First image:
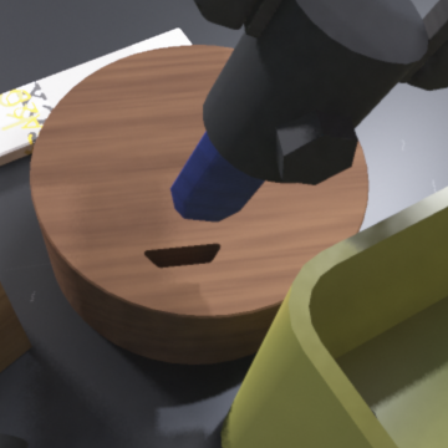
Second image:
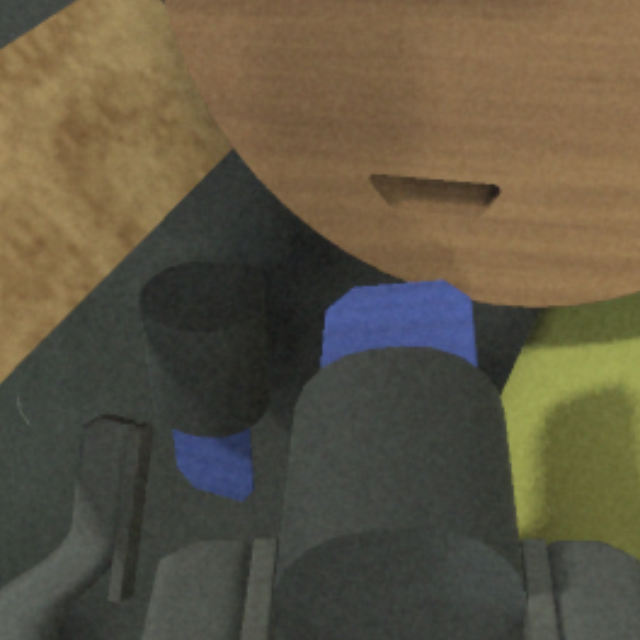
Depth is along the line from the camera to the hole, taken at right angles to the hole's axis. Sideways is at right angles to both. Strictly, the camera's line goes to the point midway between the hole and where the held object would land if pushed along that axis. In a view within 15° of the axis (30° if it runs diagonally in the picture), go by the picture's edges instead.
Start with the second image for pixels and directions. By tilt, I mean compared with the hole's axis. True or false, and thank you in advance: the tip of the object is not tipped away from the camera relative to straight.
False
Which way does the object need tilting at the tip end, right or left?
Right
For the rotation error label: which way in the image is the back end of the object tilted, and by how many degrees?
Right, 17.1°
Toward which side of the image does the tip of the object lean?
Left
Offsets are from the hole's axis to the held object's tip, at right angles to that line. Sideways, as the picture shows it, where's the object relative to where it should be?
Too far right
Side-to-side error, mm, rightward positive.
3 mm
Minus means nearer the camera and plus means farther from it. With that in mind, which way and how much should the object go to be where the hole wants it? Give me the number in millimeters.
-1 mm
